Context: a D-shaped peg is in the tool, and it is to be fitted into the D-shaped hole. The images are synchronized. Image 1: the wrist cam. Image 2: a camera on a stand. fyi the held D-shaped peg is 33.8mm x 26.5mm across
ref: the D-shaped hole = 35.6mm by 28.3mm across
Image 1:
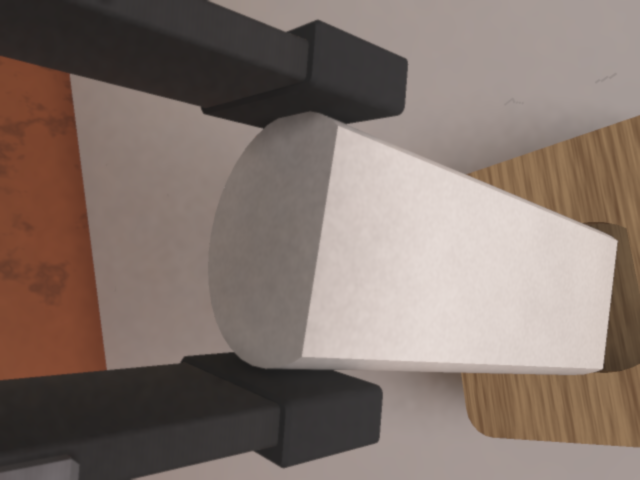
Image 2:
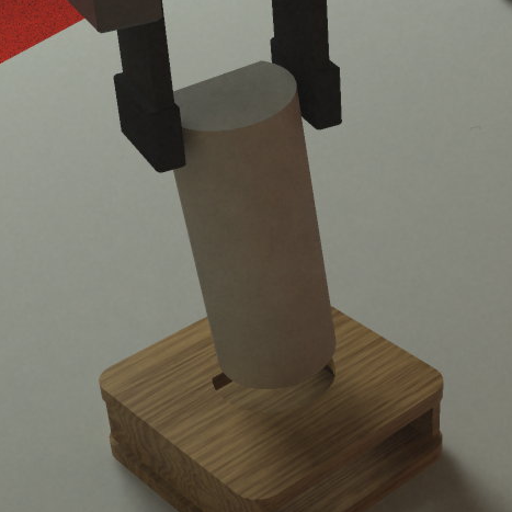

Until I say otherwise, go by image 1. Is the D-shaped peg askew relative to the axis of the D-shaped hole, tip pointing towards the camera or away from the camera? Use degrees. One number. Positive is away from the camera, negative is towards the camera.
-1

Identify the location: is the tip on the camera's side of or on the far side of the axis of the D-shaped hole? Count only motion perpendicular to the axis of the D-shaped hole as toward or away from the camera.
Far side

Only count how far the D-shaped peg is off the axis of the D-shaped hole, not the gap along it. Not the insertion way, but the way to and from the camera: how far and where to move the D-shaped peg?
1.8 mm closer to the camera

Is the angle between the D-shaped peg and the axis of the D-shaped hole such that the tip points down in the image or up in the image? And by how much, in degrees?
Down, 6°

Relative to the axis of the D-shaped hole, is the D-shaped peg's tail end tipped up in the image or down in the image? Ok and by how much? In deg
Up, 6°

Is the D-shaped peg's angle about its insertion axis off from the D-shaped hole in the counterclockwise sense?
No.
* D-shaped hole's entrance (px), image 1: (591, 296)
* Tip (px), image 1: (565, 298)
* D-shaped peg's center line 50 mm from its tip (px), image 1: (428, 269)
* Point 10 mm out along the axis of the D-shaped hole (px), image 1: (572, 296)
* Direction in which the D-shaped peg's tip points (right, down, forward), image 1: [0.75, 0.17, 0.64]
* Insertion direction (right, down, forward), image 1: [0.75, 0.06, 0.66]
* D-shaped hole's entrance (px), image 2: (274, 372)
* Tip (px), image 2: (276, 348)
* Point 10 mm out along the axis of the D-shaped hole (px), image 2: (271, 344)
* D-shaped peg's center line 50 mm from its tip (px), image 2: (248, 203)
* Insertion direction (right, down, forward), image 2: [0.01, 0.82, 0.57]
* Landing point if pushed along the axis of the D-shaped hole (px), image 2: (278, 374)
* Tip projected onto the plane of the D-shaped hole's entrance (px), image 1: (583, 298)

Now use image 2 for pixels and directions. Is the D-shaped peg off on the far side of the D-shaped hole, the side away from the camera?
No

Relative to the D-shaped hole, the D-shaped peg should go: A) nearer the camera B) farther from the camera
B
